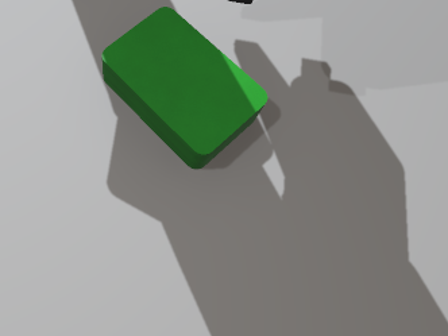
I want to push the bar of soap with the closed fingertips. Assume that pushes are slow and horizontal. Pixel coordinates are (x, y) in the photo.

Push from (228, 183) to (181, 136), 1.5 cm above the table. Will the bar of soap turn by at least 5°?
Yes.
